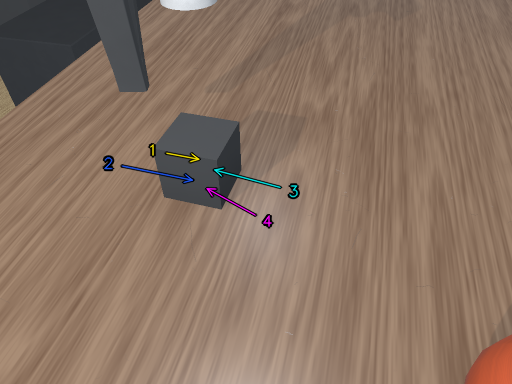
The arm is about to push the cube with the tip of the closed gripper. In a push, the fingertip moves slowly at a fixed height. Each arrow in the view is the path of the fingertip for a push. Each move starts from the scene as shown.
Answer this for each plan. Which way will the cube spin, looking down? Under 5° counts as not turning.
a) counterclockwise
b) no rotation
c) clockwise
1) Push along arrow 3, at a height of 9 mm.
a
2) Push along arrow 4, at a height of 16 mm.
c
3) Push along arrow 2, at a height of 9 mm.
a
